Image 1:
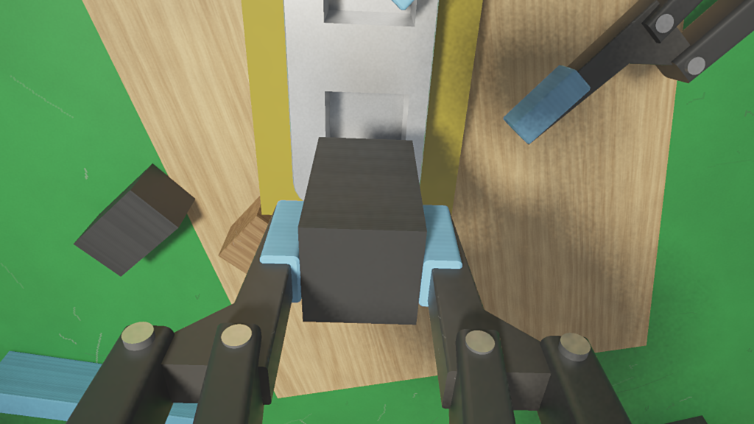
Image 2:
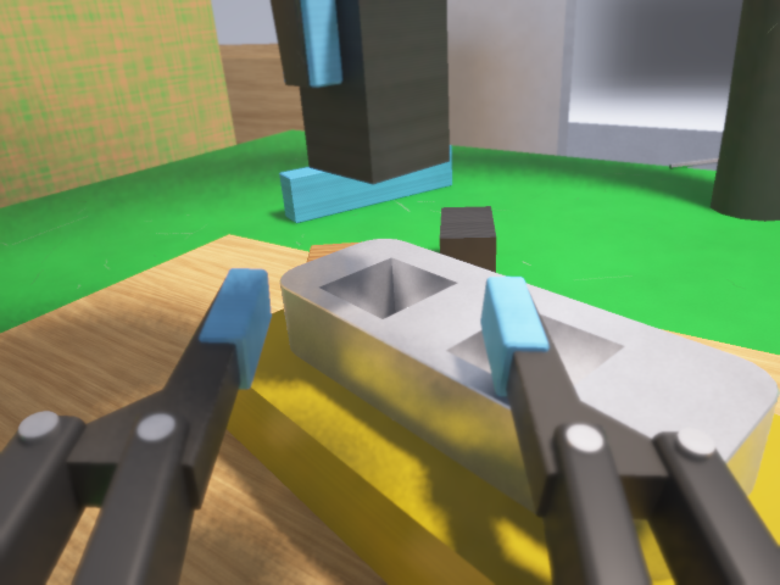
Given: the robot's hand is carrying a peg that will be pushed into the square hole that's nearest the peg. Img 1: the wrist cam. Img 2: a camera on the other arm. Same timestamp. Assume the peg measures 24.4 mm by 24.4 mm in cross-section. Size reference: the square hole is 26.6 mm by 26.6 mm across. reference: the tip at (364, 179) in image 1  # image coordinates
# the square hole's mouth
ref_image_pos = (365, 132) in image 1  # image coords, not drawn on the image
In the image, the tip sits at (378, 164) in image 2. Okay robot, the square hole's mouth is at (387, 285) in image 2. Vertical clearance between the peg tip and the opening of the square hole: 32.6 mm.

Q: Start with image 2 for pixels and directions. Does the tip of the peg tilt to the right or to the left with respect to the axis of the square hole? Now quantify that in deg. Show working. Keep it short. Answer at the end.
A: Tip at (378, 164)
30 mm back along its center line: (369, 31)
If it were straight, that would be at (369, 31)
The difference has a component of 0.2 px to the right
At about 4.52 px/mm, that's 0.2 / 4.52 = 0.0 mm
Its back end leans asin(0.0 / 30) = 0° that way
So: 0 degrees
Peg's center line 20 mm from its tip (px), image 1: (363, 219)
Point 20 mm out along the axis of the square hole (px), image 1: (364, 159)
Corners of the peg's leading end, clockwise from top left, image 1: (318, 136), (412, 140), (405, 218), (320, 215)
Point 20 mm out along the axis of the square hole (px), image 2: (382, 213)
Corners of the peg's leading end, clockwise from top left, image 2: (309, 168), (383, 148), (450, 161), (373, 184)
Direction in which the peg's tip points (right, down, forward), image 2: [0.06, 0.90, 0.43]
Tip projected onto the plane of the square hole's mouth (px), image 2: (387, 285)
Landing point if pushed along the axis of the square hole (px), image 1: (365, 132)
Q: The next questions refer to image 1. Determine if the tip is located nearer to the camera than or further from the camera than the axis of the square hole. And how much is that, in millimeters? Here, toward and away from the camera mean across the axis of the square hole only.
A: 0.0 mm
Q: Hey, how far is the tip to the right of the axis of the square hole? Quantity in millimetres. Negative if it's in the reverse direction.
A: 0.0
